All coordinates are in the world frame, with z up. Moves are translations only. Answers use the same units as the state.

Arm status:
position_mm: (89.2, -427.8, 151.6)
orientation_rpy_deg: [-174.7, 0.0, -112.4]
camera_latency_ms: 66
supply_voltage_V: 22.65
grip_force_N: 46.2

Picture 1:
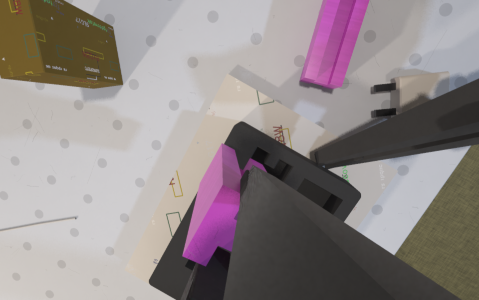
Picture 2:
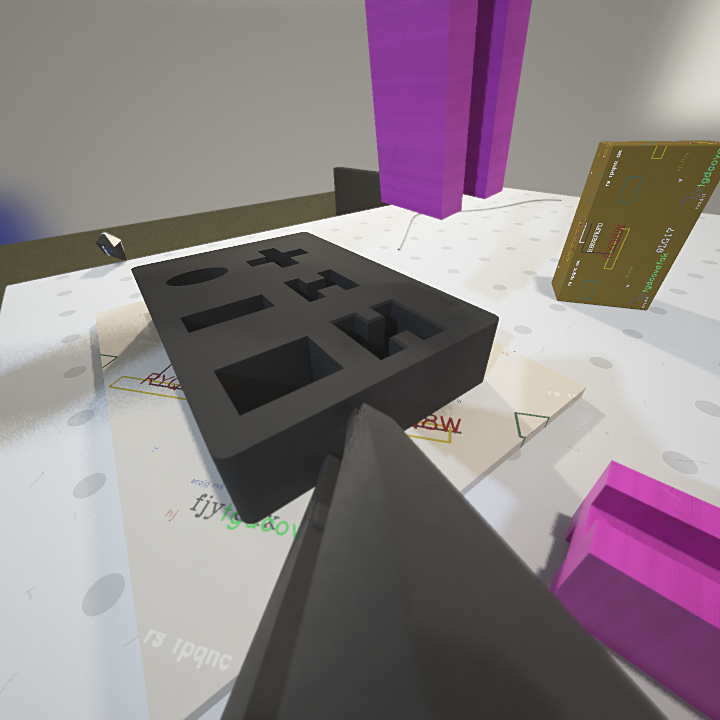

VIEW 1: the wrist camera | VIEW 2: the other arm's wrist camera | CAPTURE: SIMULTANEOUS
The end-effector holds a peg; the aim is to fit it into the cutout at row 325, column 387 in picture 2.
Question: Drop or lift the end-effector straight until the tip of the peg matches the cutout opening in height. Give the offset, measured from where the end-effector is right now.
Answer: (0.0, 0.0, -45.9)
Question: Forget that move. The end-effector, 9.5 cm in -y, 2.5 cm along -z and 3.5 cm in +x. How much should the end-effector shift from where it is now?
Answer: (35.0, -95.0, -25.0)
